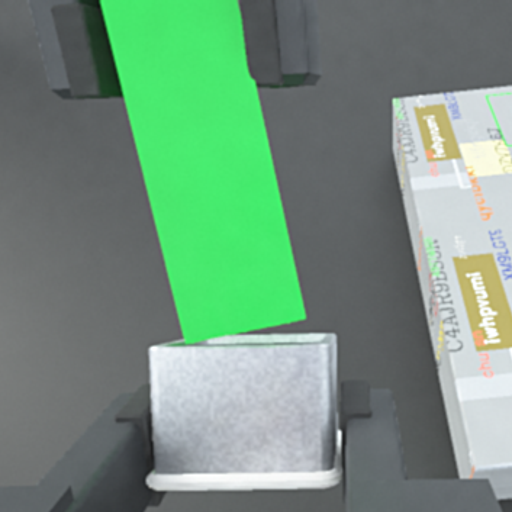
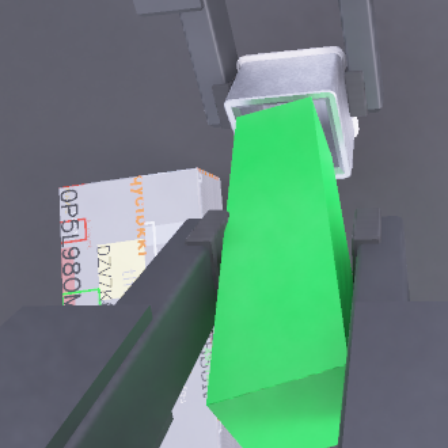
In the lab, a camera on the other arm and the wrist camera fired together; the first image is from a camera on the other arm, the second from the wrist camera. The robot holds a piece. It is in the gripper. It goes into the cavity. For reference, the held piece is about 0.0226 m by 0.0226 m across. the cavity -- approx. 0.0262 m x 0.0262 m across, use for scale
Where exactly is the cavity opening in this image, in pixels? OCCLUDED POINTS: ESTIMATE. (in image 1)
[254, 339]
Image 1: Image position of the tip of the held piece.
[251, 326]
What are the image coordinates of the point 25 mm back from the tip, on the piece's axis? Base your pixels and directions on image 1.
[223, 204]
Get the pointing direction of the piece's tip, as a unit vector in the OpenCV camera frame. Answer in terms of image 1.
[0.20, 0.97, 0.13]
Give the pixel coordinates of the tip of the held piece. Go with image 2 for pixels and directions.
[286, 138]
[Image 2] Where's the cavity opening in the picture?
[291, 142]
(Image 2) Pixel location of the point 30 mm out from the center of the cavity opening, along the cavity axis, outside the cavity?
[275, 208]
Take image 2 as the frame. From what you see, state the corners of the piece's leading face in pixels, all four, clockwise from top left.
[236, 117], [311, 96], [331, 157], [263, 176]
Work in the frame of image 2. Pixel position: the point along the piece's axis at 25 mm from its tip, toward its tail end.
[288, 187]
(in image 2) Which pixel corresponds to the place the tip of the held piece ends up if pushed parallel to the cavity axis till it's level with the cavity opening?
[287, 132]
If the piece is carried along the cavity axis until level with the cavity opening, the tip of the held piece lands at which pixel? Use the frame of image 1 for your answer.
[251, 340]
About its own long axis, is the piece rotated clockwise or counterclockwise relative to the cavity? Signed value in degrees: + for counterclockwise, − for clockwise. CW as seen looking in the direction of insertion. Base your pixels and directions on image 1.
5
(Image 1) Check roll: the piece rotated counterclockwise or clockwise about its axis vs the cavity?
Counterclockwise
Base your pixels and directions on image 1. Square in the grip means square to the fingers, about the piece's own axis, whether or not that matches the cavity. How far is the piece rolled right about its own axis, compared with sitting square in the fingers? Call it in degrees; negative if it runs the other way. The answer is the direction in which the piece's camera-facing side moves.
11
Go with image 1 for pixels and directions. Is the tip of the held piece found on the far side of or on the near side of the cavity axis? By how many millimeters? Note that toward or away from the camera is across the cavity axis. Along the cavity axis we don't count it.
Near side, 4 mm
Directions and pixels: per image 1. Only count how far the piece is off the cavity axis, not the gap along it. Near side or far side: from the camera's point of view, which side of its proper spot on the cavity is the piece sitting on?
Near side
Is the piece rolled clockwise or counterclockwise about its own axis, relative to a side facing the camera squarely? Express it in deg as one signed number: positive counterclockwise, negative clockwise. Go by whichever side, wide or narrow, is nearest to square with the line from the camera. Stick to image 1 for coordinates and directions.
-6
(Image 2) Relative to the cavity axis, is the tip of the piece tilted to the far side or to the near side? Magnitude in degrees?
Far side, 7°
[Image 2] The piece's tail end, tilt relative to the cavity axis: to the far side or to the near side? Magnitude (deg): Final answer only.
Near side, 7°
